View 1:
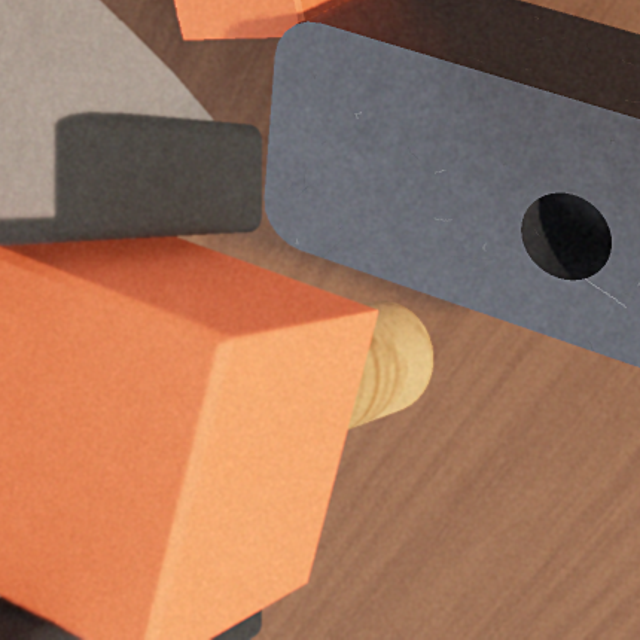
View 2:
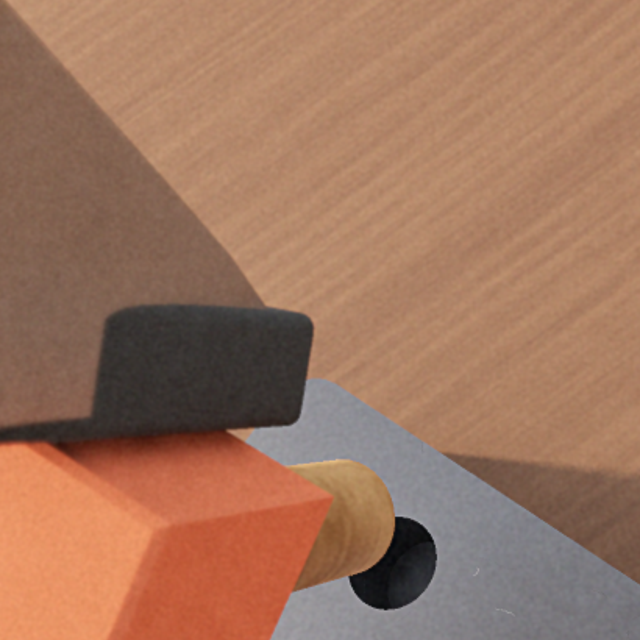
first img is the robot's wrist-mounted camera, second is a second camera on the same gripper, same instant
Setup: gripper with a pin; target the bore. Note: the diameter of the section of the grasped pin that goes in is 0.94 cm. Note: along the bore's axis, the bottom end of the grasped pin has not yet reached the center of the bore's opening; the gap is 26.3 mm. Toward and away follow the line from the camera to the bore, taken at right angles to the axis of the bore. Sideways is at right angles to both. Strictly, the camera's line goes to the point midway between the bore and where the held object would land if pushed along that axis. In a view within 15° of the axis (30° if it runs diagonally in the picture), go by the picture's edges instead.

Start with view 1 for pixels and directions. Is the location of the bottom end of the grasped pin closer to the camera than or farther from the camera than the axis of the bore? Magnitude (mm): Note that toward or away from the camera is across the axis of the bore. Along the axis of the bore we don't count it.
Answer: Farther, 4.7 mm
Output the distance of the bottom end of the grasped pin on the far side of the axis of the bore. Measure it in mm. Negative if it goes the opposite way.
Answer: 4.7
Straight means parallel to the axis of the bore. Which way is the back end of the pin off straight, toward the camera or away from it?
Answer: Toward the camera, by 16.4°.
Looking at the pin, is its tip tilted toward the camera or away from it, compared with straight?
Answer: away
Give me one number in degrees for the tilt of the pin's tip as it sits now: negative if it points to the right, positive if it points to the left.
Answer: -14.8°
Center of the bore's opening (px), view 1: [565, 237]
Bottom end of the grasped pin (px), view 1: [382, 356]
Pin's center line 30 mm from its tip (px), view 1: [140, 422]
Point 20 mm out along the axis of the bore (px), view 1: [492, 330]
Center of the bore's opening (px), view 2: [392, 562]
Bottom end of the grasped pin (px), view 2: [343, 517]
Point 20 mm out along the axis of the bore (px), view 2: [304, 510]
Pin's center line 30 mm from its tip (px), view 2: [73, 573]
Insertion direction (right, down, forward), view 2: [0.23, 0.37, 0.90]
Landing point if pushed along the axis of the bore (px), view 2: [454, 585]
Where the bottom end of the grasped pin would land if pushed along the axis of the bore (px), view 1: [498, 230]
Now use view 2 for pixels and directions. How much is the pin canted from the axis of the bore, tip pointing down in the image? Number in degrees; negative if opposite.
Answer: -21.4
